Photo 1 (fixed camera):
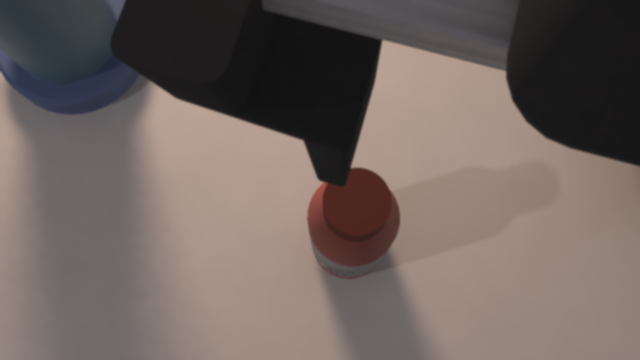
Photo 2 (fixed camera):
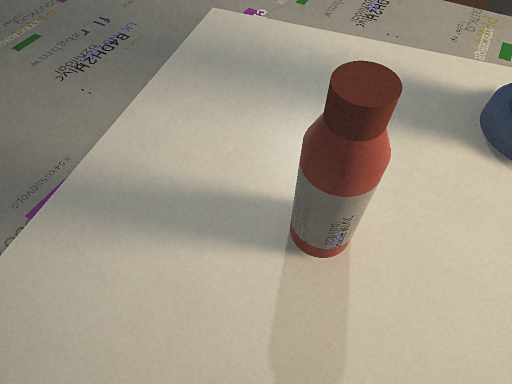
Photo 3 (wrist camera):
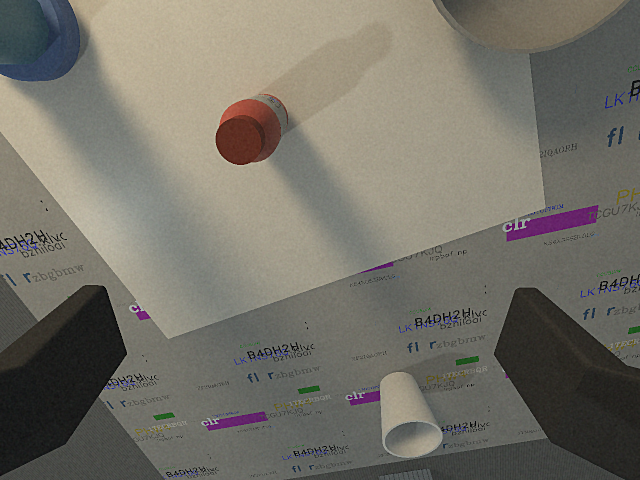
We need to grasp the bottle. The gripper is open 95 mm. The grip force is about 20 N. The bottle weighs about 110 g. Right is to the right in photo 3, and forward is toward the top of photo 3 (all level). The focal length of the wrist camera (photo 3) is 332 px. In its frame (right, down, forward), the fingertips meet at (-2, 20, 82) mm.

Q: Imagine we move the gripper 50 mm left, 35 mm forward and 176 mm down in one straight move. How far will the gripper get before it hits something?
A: All the way

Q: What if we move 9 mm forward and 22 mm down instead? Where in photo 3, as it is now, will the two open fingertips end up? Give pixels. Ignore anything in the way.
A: (149, 245) and (473, 248)

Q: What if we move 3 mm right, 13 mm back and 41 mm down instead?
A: (193, 277) and (447, 279)

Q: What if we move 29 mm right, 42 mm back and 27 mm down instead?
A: (263, 360) and (514, 360)
